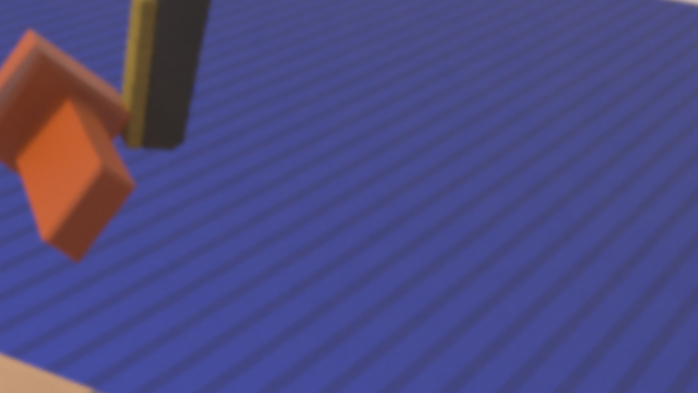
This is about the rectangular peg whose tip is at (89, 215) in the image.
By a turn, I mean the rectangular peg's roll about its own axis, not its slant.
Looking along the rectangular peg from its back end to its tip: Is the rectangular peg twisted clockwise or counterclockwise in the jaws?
Counterclockwise

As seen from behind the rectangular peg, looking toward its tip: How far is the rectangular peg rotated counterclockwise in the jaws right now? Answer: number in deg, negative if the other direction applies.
31.0
